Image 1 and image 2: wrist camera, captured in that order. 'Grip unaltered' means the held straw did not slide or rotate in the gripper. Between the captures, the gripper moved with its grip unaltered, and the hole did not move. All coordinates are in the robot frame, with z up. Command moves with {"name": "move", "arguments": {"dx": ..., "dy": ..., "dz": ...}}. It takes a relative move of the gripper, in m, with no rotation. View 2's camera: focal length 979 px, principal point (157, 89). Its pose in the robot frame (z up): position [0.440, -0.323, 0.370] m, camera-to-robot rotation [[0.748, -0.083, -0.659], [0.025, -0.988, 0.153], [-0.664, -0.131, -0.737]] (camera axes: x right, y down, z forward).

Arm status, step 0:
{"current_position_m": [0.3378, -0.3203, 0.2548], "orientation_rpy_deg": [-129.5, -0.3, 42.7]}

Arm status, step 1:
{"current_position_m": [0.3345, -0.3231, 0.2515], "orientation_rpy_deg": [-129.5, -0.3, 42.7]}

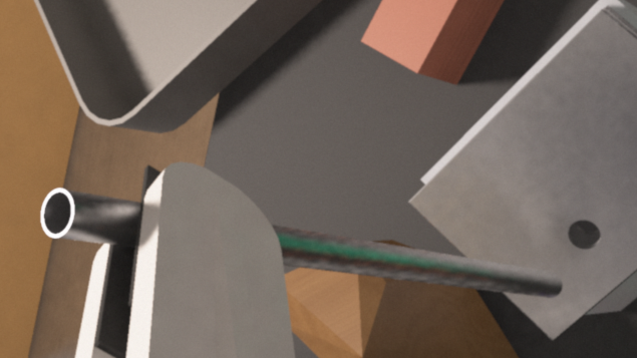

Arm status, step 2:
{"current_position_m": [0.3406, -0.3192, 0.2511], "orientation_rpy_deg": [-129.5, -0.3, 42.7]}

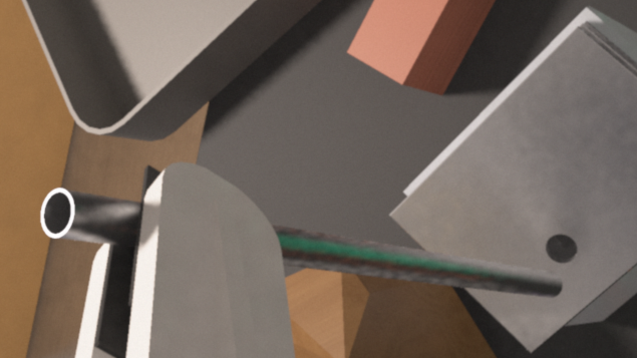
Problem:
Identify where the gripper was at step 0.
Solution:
[0.3378, -0.3203, 0.2548]
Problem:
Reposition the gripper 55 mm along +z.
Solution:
{"name": "move", "arguments": {"dx": 0.0000, "dy": 0.0000, "dz": 0.0550}}
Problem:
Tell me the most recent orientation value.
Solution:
[-129.5, -0.3, 42.7]
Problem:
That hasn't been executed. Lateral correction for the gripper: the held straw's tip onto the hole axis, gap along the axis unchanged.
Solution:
{"name": "move", "arguments": {"dx": 0.0011, "dy": 0.0032, "dz": 0.0006}}
